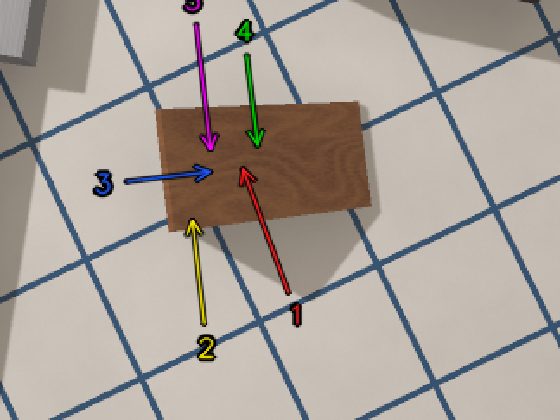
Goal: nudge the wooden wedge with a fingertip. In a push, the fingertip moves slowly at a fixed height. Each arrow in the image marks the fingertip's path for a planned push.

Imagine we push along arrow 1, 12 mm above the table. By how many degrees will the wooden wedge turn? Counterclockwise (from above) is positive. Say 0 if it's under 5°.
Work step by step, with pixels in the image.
The push goes from [288, 292] to [243, 169].
In the image, it goes mostly up.
The center of mass is at [242, 166].
The push's line passes through the center of mass.
Pushing up, through the center of mass, slides it with almost no turn.
Answer: 0
